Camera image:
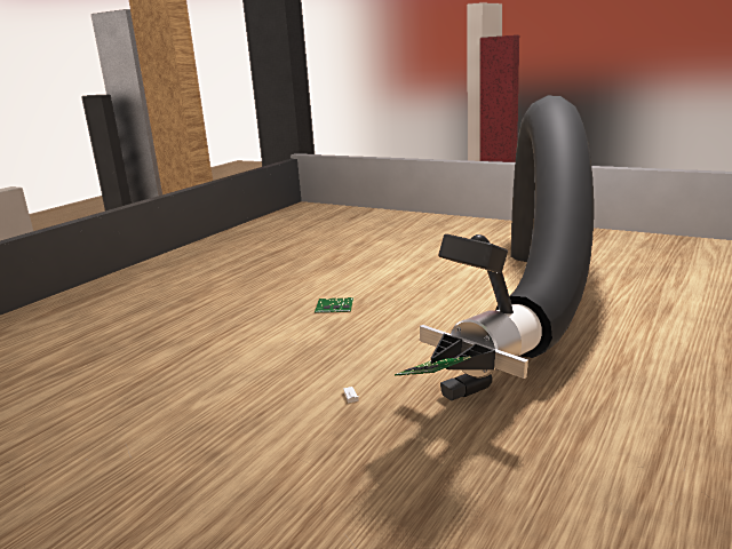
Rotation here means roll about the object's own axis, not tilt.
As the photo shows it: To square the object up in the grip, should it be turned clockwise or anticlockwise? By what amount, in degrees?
23.2 deg clockwise

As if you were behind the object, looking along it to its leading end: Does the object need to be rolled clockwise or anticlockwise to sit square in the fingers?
anticlockwise

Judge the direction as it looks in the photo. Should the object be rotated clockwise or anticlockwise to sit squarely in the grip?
clockwise

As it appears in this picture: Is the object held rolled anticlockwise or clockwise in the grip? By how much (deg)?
23.2 deg anticlockwise
